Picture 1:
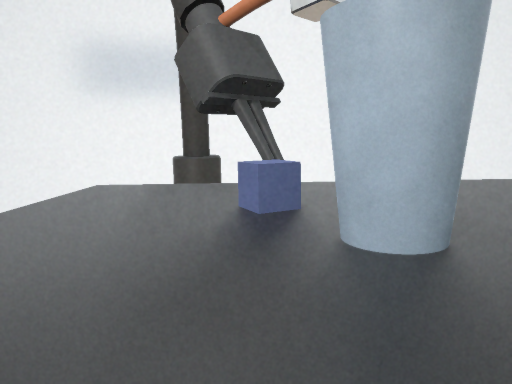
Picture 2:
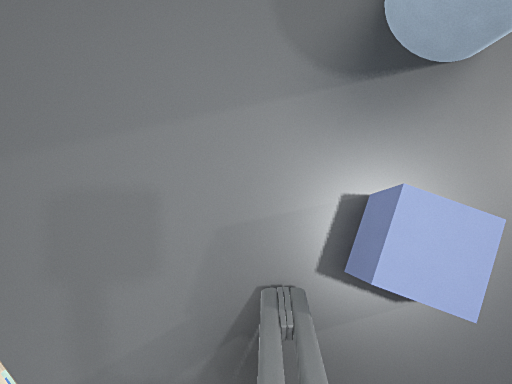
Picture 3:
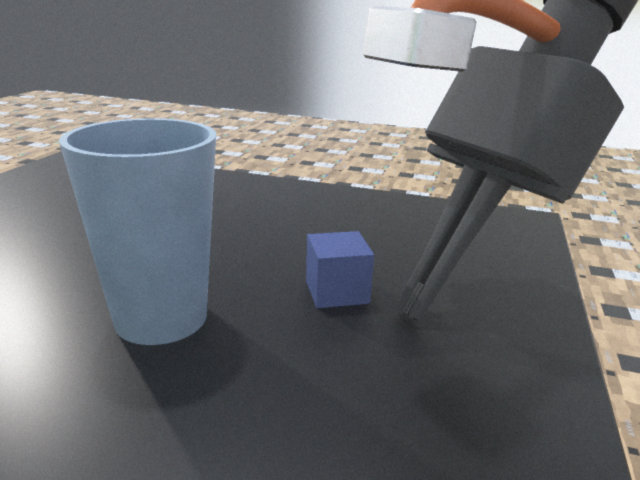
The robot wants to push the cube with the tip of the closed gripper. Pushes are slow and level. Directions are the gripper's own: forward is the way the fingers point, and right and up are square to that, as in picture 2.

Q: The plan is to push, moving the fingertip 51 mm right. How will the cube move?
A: It slides, and turns counterclockwise by about 15° (seen from above).

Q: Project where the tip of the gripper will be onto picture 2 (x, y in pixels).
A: (404, 291)

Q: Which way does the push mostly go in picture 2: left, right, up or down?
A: right

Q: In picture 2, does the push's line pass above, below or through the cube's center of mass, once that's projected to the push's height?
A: Below it

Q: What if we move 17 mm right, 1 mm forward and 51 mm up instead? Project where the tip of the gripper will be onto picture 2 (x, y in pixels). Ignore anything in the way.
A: (331, 181)
